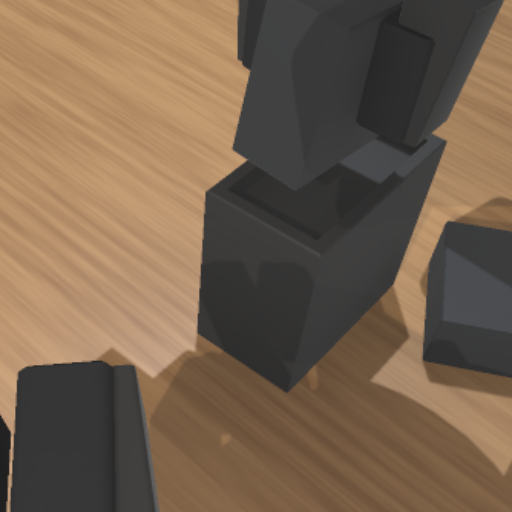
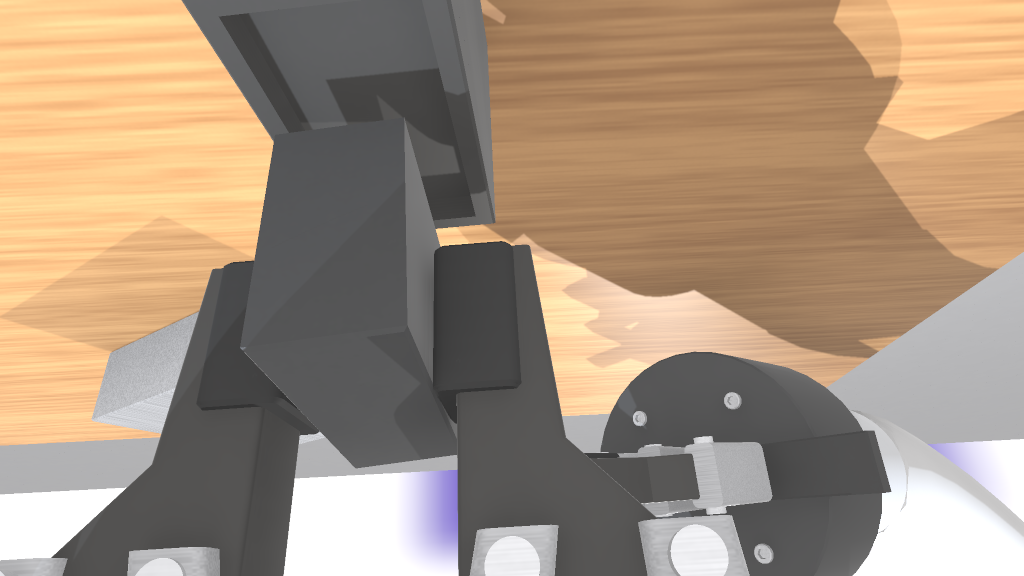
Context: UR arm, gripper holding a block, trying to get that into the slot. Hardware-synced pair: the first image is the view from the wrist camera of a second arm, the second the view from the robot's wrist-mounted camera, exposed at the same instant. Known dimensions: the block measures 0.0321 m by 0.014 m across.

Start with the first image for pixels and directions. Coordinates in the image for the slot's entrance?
[331, 164]
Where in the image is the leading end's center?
[317, 138]
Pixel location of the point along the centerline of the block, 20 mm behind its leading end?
[354, 26]
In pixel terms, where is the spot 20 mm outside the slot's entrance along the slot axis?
[353, 65]
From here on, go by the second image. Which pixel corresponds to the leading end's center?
[378, 220]
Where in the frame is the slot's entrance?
[375, 138]
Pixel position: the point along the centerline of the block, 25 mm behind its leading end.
[375, 398]
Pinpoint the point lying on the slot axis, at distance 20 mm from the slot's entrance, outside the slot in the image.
[365, 275]
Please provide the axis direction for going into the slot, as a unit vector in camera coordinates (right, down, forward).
[-0.05, -0.88, 0.47]
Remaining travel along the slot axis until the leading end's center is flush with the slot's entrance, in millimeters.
8.5 mm
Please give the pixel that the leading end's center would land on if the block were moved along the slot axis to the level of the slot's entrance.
[381, 169]
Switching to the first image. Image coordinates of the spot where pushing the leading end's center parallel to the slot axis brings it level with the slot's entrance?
[309, 177]
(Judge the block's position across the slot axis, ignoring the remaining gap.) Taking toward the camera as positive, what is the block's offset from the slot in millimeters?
5.0 mm
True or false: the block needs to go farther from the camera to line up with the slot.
True
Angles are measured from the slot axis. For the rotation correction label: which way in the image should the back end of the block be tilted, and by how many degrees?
Left, 6°
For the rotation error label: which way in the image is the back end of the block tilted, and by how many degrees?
Right, 6°
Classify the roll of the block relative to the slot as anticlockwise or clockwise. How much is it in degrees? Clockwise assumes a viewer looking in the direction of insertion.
clockwise, 1 deg
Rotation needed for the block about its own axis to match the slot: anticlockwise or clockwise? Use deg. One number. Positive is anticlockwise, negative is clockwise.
1
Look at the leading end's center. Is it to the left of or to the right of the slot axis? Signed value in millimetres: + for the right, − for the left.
-3.5
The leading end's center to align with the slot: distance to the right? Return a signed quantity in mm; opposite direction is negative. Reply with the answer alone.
3.5
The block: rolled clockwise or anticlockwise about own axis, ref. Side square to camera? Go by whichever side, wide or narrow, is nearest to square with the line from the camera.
clockwise
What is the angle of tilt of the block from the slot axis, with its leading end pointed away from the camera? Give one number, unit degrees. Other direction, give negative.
-4
